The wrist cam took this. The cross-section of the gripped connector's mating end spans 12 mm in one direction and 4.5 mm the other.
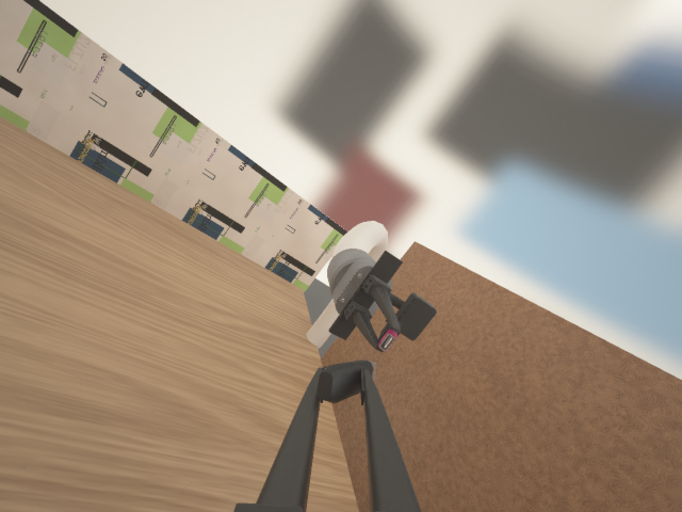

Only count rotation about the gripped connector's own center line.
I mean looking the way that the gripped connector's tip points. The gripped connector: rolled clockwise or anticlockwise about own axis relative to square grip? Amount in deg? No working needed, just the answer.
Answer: 7° clockwise
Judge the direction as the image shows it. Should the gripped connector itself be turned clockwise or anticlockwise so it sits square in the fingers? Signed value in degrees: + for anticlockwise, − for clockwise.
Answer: 7
